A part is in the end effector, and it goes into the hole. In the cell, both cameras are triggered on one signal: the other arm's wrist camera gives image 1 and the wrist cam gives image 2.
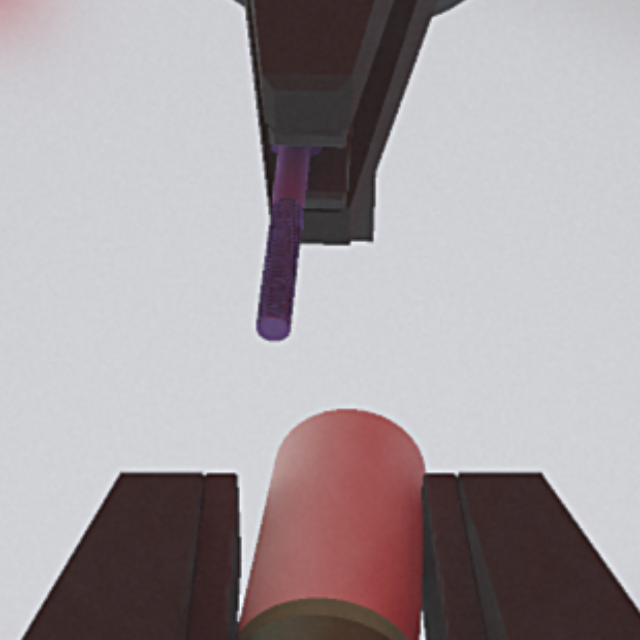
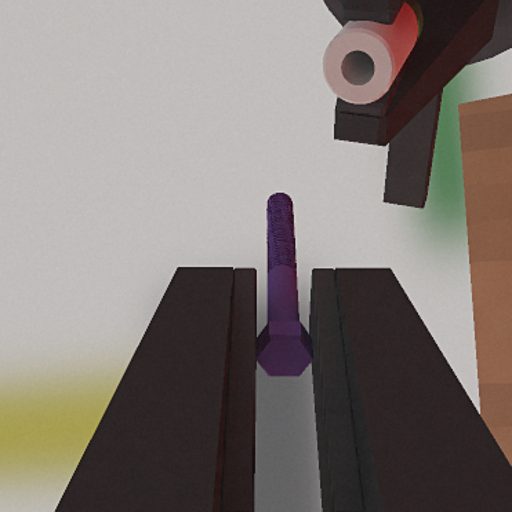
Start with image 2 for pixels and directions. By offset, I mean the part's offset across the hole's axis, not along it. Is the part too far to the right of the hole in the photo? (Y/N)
N
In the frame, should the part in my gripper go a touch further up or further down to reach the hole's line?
up
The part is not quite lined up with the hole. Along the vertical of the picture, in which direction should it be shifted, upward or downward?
Upward
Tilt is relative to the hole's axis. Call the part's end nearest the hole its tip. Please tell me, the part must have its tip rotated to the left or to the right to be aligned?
To the right.
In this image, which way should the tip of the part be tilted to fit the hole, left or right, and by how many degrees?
Right, 18 degrees
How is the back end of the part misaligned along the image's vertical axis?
Tilted down
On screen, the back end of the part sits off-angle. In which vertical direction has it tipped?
Down
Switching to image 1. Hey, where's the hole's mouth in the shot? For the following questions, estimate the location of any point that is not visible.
[350, 471]
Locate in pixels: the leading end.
[273, 330]
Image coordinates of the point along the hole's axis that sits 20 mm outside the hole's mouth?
[368, 327]
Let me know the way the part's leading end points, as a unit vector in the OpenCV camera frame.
[-0.08, 0.85, -0.52]
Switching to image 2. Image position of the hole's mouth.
[357, 68]
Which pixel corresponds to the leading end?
[279, 203]
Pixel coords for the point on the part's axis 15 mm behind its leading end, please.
[282, 279]
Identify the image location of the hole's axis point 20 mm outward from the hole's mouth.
[316, 124]
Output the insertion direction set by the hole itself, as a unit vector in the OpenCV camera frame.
[0.30, -0.59, 0.75]
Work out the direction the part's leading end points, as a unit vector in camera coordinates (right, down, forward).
[-0.01, -0.64, 0.76]
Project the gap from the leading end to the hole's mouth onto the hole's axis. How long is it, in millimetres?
24.1 mm
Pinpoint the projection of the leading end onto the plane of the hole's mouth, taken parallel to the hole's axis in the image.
[333, 125]
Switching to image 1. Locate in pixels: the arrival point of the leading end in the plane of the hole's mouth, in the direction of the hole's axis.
[227, 499]
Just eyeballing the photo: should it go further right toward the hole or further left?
It should go further right.
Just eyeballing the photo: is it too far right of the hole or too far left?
It's too far left.
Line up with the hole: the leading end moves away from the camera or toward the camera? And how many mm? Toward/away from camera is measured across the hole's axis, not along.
toward, 4.1 mm
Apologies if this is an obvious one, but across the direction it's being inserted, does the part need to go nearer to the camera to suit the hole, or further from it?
nearer
